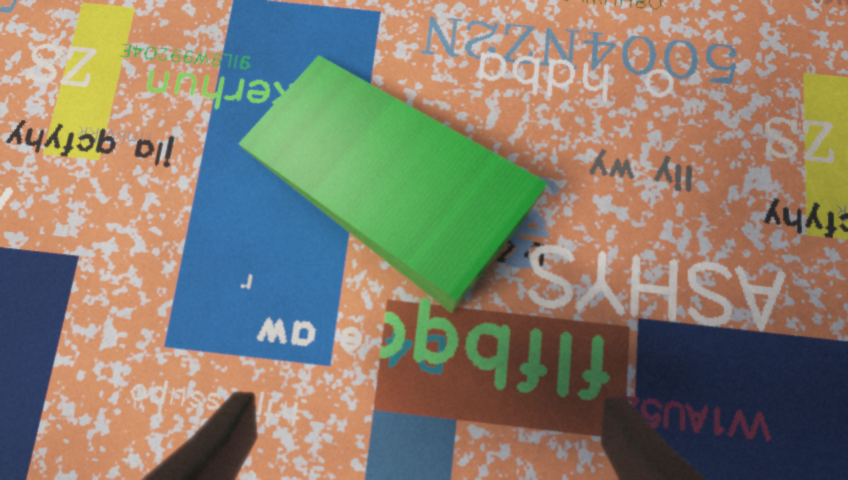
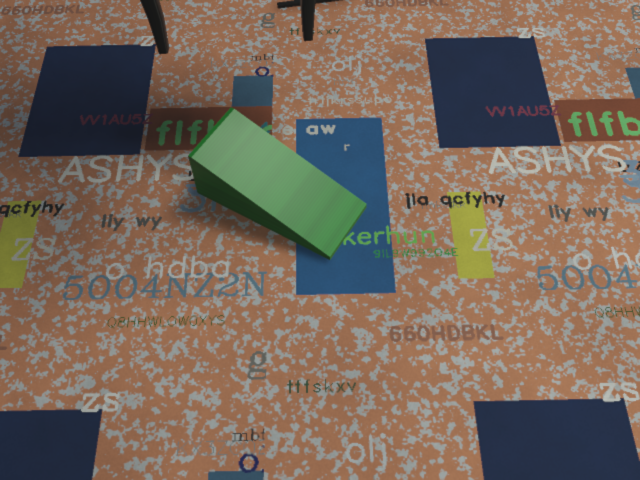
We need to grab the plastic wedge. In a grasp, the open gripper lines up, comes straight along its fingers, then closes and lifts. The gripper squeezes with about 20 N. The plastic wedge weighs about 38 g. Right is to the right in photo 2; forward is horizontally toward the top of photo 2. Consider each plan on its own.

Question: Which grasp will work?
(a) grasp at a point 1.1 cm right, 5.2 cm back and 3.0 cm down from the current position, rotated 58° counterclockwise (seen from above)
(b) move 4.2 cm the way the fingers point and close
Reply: (a)
